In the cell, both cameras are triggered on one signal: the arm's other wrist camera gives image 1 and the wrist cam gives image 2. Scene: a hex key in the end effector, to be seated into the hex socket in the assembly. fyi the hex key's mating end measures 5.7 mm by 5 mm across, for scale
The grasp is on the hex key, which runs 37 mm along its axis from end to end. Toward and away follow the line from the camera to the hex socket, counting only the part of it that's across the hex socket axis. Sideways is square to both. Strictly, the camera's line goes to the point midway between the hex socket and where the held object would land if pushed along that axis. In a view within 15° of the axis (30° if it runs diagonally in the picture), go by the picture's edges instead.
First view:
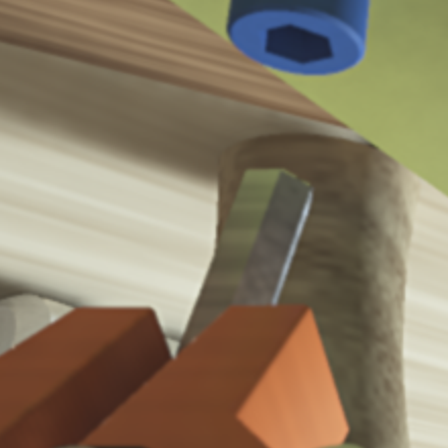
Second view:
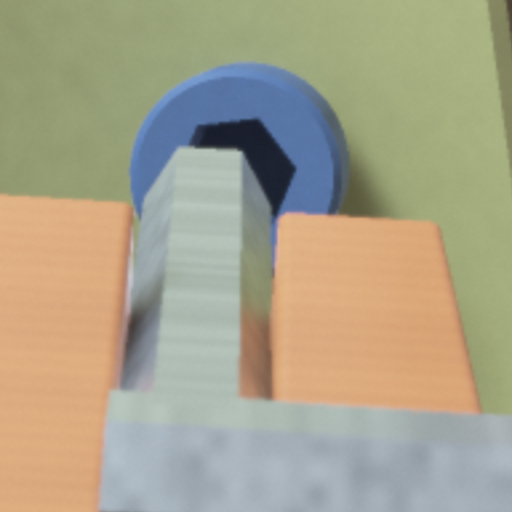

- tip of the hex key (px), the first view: [279, 184]
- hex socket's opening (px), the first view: [296, 44]
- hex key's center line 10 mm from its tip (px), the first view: [242, 285]
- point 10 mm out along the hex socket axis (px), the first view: [284, 144]
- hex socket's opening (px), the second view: [234, 175]
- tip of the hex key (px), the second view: [207, 200]
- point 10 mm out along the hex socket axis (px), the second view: [214, 193]
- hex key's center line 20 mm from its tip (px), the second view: [199, 341]
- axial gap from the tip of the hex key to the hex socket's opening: 13.8 mm
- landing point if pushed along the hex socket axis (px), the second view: [235, 175]
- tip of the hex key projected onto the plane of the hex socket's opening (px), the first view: [296, 44]
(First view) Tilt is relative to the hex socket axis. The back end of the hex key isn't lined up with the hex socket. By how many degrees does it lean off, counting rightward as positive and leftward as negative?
-10°
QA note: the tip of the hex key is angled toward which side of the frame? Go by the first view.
Right
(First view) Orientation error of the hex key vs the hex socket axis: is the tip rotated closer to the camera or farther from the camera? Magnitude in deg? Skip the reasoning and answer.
6° farther
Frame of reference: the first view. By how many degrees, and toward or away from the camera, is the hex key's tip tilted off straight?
6 degrees, away from the camera.
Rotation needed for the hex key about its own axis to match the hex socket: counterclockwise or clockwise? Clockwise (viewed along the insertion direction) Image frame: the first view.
counterclockwise
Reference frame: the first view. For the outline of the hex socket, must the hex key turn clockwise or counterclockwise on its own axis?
counterclockwise
